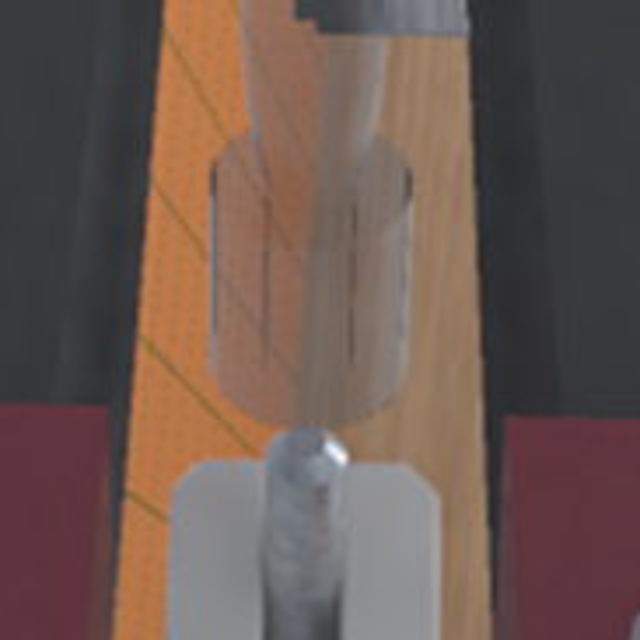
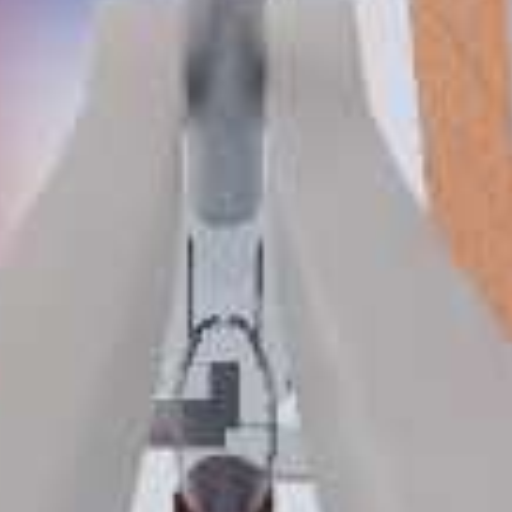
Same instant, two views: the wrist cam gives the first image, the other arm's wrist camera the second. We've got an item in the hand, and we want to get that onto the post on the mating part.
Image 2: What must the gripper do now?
It's lined up and straight, so slide it straight on.

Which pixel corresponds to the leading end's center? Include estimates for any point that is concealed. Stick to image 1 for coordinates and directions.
(307, 361)

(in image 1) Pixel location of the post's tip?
(305, 442)

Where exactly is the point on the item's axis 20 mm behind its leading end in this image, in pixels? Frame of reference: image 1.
(313, 104)

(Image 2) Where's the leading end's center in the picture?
(224, 251)

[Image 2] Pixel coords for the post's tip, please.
(225, 204)

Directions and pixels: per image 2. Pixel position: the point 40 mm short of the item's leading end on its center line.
(224, 492)

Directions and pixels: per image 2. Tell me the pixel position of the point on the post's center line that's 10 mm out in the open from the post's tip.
(225, 276)

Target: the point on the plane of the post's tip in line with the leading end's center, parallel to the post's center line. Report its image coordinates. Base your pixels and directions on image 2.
(224, 203)

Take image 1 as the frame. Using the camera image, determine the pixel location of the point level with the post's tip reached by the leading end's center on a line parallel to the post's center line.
(306, 441)
